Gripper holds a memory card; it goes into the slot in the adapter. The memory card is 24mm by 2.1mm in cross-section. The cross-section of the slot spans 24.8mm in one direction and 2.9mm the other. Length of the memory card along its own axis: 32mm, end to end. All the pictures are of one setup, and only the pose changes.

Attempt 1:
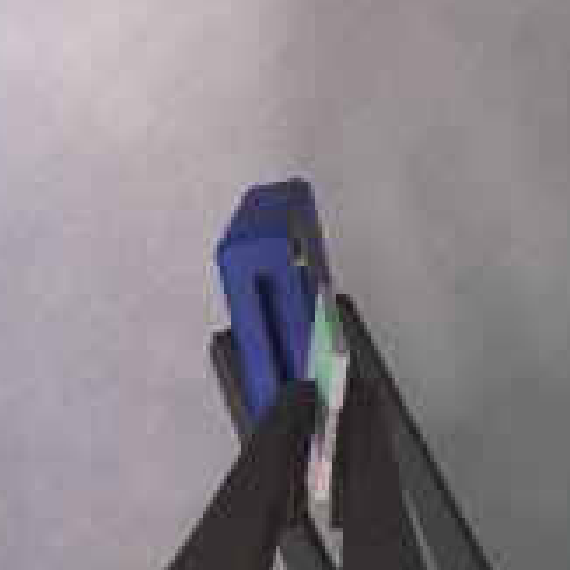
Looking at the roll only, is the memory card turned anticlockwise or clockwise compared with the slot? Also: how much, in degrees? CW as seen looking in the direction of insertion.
clockwise, 19 deg
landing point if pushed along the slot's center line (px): x=316, y=345

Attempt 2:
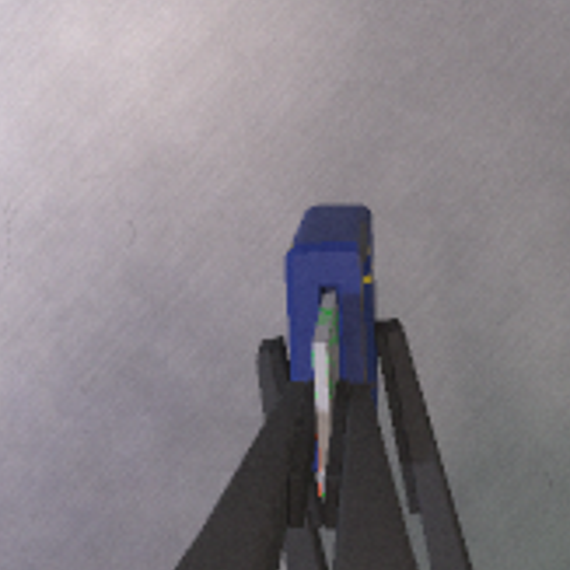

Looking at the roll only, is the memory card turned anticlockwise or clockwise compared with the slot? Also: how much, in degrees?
0 deg
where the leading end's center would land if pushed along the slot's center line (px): x=333, y=355

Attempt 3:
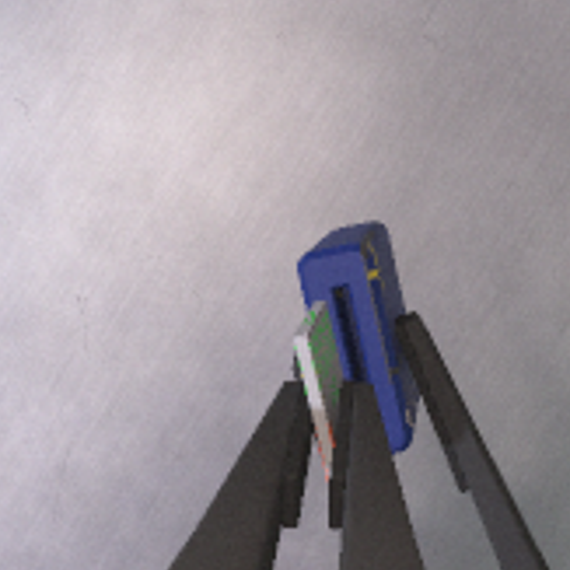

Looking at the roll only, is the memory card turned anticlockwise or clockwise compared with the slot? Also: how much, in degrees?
0 deg
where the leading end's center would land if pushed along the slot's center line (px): x=348, y=341
